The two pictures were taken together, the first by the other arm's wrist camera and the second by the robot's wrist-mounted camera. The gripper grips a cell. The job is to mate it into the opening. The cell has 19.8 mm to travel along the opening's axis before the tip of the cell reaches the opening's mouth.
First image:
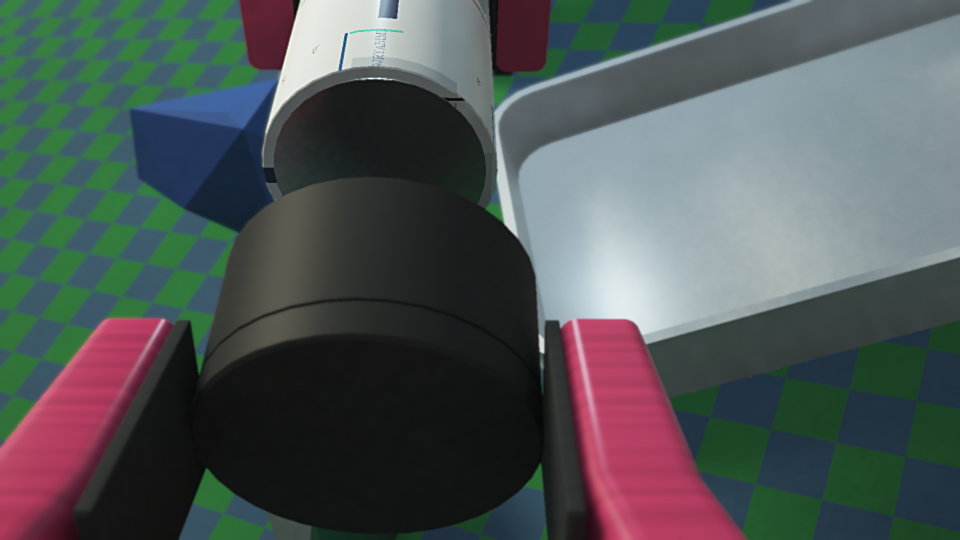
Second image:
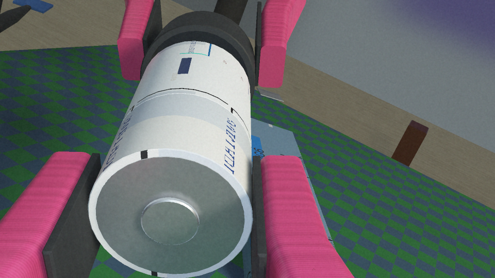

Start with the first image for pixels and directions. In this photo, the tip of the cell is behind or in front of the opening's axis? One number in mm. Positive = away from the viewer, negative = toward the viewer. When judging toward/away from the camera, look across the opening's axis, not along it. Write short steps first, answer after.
The first image: tip at (380, 171), opening at (383, 290)
The second image: tip at (196, 92), opening at (197, 81)
Let g be the gap along the axis, d the offset away from the first image's camera, and s the offset to the right in the first image
s ≈ -1.9 mm
In the first image it looks 16.6 mm out along the axis: 0.74 g - 0.67 d - 0.01 s = 16.6
In the second image it looks 3.3 mm out along the axis: 0.32 g + 0.86 d + 0.39 s = 3.3
Solving: g = 19.9 mm, d = -2.7 mm
=> -2.7

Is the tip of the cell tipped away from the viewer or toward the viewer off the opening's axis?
toward

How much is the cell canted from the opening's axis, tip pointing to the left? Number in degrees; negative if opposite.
0
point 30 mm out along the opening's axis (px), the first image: (396, 142)
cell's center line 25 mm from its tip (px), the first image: (389, 80)
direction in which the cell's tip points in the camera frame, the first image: [0.02, 0.66, -0.75]
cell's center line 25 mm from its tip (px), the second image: (188, 132)
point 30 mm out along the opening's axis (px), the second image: (187, 113)
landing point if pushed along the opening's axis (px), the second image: (202, 73)
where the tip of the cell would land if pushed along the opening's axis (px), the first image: (369, 274)

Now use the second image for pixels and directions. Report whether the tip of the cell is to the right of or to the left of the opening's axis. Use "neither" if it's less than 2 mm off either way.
neither

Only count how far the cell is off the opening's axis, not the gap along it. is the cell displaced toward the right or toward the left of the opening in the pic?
toward the right
